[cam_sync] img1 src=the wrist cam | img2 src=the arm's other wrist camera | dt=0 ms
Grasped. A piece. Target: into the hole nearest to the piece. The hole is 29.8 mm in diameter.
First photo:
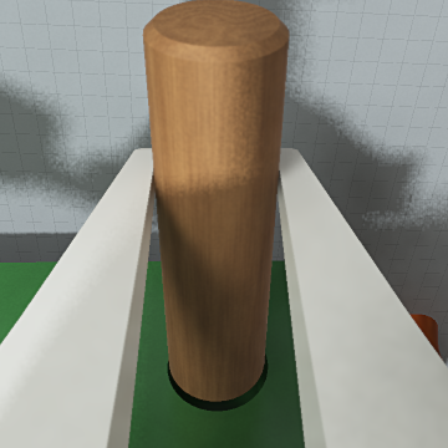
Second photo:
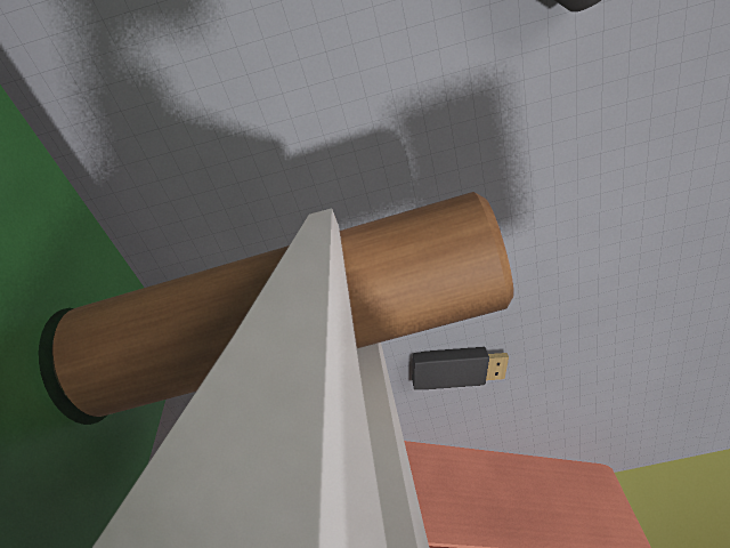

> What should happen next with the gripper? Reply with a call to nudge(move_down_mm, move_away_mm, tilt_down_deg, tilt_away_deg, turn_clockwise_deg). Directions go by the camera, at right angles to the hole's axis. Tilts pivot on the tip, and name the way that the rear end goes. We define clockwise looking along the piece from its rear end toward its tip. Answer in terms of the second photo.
nudge(0.3, 0.1, 0, 0, 0)
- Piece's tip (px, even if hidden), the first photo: (216, 361)
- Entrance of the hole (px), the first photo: (217, 364)
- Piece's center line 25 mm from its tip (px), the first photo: (216, 305)
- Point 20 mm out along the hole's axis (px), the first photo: (217, 320)
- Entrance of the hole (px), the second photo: (83, 365)
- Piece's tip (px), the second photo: (86, 362)
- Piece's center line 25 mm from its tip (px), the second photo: (177, 337)
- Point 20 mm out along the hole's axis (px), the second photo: (155, 344)
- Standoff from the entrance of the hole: 1 mm
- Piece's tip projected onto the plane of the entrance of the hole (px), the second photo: (82, 363)
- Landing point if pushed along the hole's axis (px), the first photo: (216, 364)
